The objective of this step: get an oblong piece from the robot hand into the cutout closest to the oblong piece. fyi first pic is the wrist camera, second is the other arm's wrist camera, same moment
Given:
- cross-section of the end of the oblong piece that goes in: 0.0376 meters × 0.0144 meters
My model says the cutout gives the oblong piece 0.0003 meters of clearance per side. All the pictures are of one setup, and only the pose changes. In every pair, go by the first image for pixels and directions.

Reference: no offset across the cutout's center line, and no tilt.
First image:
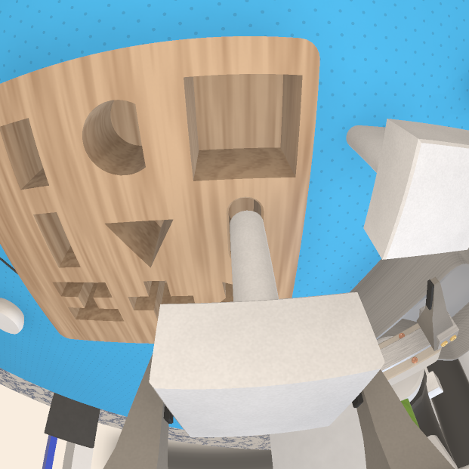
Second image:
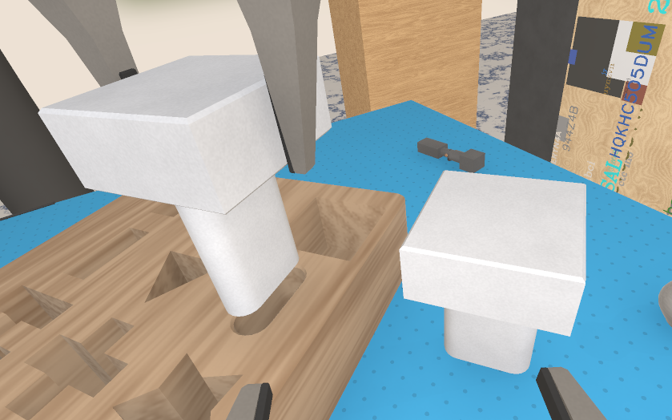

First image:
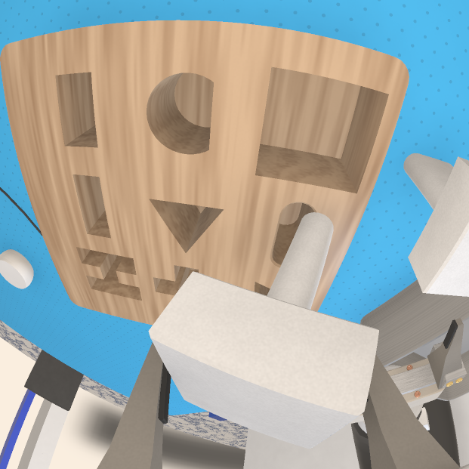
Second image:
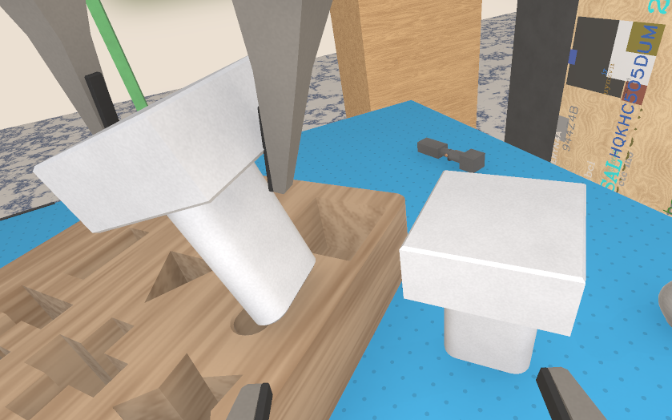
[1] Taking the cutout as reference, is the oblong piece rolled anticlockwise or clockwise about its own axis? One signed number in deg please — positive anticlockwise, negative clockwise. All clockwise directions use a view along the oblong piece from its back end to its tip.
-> 6

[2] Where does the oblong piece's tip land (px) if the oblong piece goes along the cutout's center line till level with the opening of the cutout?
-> (312, 238)

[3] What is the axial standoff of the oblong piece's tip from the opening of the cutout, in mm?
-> 4.9
